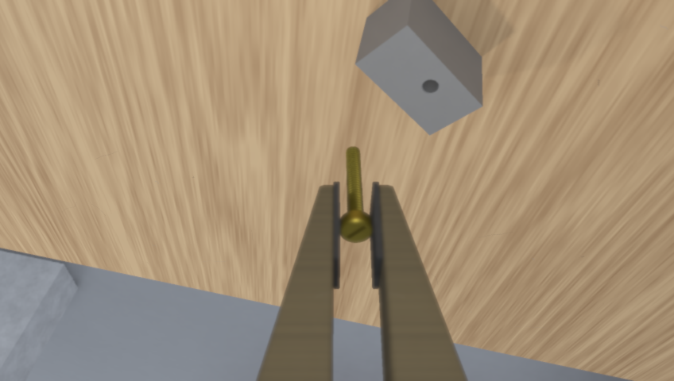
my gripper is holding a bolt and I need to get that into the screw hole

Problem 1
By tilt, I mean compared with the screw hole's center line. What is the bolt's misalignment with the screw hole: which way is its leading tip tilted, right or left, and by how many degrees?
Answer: Left, 9 degrees
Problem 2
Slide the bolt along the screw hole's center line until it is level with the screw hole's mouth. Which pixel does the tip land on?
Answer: (372, 62)
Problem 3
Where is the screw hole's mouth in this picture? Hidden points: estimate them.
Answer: (430, 86)
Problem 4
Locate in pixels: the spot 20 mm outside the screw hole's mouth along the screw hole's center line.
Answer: (427, 127)
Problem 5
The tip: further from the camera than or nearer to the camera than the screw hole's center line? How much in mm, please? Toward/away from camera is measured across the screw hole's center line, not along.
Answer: Nearer, 6.9 mm
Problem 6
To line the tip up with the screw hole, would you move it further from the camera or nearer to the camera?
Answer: Further
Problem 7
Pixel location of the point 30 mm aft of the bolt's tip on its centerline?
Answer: (356, 228)
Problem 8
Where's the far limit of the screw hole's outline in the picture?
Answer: (429, 93)
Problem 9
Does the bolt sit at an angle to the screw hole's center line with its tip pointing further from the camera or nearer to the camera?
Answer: Further
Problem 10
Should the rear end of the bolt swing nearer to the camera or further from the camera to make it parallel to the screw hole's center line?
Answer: Further
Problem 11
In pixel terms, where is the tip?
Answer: (352, 151)
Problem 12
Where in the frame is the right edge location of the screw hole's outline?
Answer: (438, 88)
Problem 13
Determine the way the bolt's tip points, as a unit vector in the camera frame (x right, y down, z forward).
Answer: [0.00, -0.65, 0.76]
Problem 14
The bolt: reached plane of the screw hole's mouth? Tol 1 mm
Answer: No
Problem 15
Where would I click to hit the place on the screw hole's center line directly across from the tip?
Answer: (422, 178)
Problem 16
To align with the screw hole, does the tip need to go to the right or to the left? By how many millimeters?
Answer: Right, 20.2 mm
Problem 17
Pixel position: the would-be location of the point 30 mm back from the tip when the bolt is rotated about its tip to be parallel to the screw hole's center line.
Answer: (333, 240)
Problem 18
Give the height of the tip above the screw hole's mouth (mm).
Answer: 41.6 mm
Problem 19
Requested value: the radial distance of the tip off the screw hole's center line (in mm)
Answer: 21.3 mm
